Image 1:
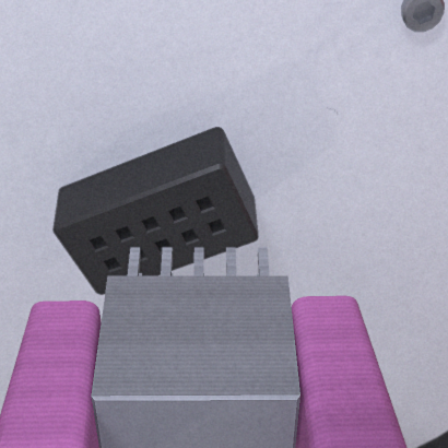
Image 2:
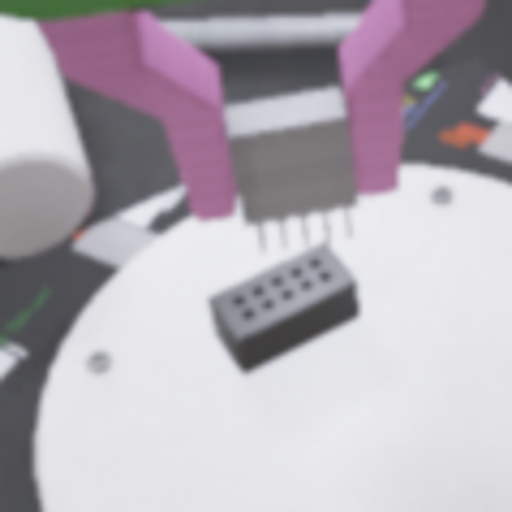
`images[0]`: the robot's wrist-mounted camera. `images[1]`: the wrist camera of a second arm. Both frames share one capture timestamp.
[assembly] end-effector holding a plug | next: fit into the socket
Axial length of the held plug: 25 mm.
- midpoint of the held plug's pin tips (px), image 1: (199, 264)
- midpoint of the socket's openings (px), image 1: (156, 235)
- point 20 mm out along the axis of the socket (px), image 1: (154, 354)
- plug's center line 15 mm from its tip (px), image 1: (198, 354)
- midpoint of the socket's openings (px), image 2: (282, 288)
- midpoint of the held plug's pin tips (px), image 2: (306, 236)
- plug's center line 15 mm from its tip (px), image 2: (293, 163)
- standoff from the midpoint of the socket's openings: 8 mm
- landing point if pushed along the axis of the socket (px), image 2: (311, 273)
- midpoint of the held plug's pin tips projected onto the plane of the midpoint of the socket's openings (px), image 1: (198, 219)

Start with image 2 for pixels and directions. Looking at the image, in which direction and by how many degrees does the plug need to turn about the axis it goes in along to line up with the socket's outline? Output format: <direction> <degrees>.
counterclockwise 23

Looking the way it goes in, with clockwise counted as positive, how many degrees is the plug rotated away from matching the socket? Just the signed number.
+23

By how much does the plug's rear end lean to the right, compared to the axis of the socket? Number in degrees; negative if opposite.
-2

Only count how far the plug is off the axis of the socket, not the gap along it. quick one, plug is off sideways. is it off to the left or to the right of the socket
to the right

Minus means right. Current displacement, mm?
-5 mm

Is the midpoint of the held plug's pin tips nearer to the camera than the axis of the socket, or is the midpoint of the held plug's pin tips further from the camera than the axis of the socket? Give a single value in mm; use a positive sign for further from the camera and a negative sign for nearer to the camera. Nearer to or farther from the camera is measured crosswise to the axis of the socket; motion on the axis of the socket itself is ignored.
+2

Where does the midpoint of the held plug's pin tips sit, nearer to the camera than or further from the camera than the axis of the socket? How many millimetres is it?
further, 2 mm

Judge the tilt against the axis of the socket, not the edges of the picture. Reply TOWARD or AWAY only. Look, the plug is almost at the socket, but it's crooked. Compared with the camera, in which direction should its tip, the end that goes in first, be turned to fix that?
AWAY

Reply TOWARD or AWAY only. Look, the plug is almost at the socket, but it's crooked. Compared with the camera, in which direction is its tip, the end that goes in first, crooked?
TOWARD

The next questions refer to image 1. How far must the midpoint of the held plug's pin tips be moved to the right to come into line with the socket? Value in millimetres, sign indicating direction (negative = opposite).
-5
